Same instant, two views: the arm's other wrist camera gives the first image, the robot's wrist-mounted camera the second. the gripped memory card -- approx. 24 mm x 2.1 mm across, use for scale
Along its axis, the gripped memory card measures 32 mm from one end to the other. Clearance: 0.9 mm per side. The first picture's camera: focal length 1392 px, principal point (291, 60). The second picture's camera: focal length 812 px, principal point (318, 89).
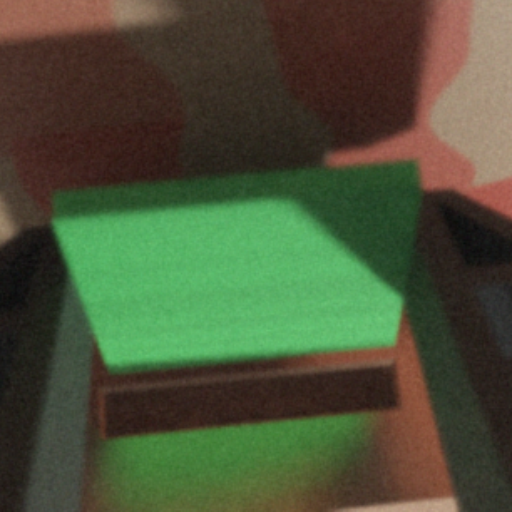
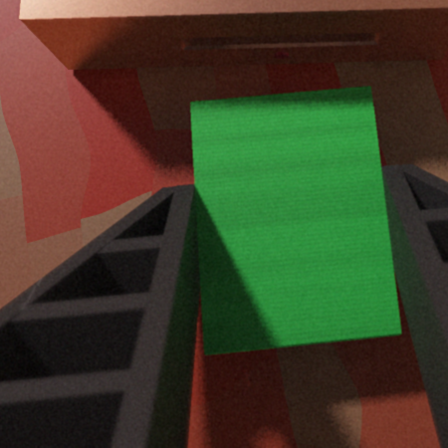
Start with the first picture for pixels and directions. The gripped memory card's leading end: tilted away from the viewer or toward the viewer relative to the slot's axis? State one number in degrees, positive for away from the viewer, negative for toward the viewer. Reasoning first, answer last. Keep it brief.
If it were straight, the gripped memory card would be seen about 20° from end-on
It's seen about 19° from end-on
Its tail end leans 20 - 19 = 1° toward the viewer, so its leading end points away from the viewer
Answer: 1

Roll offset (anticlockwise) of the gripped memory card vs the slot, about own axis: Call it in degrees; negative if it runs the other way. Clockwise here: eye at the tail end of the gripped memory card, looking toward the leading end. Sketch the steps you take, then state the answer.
Across its leading end, its midline runs from (110, 362) to (392, 335)
Matched to the slot, that would run from (110, 365) to (392, 332)
So it's rolled about 1° clockwise
Answer: -1

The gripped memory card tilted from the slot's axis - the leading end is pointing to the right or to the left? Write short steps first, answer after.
Leading end at (252, 348)
30 mm back along its center line: (238, 200)
If it were straight, that would be at (270, 195)
The difference has a component of 30.5 px to the left
At about 15.11 px/mm, that's 30.5 / 15.11 = 2.0 mm
Its tail end leans asin(2.0 / 30) = 4° that way, so its leading end points to the right
Answer: Right

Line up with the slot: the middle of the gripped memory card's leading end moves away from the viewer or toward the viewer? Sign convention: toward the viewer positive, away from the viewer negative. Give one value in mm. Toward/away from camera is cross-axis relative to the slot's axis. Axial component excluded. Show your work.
The first picture: leading end at (252, 348), slot at (251, 398)
The second picture: leading end at (281, 95), slot at (279, 41)
Let g be the gap along the axis, d the offset away from the first picture's camera, and s the offset to the right in the first picture
s ≈ -0.5 mm
In the first picture it looks 4.1 mm out along the axis: 0.3 g + 0.95 d + 0.01 s = 4.1
In the second picture it looks 7.2 mm out along the axis: 0.94 g + 0.34 d - 0.06 s = 7.2
Solving: g = 6.8 mm, d = 2.2 mm
Answer: 2.2
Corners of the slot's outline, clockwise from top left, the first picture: (103, 391), (391, 363), (398, 405), (105, 435)
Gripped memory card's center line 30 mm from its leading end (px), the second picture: (301, 328)
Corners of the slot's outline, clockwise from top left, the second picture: (180, 39), (377, 33), (375, 43), (185, 48)
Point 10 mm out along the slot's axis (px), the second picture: (280, 113)
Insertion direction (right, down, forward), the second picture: [-0.03, -0.96, 0.29]
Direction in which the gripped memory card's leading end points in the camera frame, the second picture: [-0.10, -0.95, 0.29]
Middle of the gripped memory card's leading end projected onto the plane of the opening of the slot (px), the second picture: (280, 46)
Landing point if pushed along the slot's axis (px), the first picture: (248, 375)
